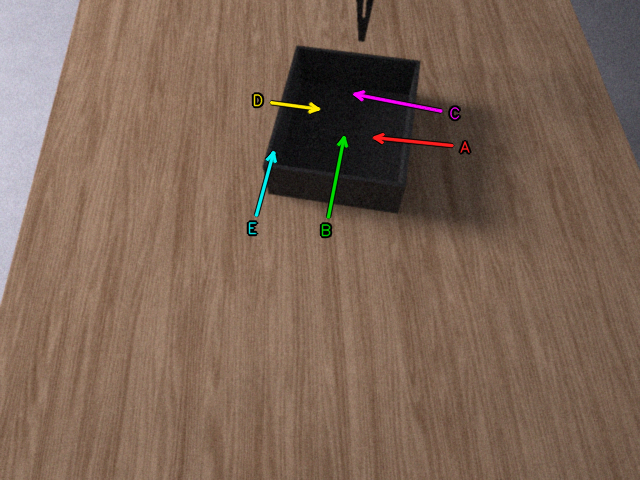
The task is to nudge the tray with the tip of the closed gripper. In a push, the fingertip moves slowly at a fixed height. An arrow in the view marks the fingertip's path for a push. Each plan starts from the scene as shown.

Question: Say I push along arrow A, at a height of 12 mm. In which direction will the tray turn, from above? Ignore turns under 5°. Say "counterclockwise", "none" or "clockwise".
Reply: none

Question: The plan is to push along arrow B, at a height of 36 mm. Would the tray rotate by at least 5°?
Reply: No
